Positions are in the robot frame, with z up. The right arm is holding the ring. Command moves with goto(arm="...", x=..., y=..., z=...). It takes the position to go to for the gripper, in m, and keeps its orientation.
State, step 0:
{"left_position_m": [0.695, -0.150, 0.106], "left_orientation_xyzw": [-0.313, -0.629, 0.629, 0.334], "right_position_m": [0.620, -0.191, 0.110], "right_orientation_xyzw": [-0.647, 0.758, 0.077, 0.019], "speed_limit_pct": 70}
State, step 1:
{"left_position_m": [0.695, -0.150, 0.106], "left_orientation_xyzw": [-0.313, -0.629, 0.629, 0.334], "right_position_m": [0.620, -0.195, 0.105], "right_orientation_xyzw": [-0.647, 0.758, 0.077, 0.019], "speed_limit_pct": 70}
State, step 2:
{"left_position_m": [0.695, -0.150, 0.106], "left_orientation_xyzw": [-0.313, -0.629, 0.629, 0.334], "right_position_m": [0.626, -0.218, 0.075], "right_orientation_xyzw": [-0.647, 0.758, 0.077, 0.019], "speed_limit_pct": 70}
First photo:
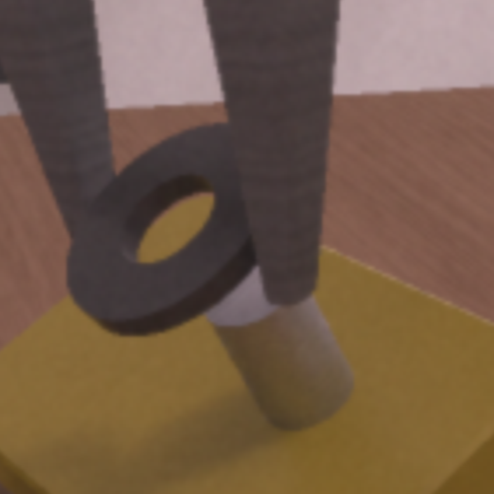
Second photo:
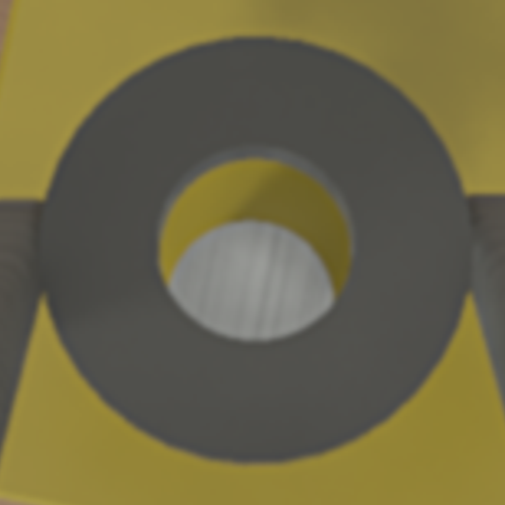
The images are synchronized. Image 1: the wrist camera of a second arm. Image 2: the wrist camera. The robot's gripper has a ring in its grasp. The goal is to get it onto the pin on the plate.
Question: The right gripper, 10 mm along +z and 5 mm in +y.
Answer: goto(arm="right", x=0.626, y=-0.213, z=0.085)
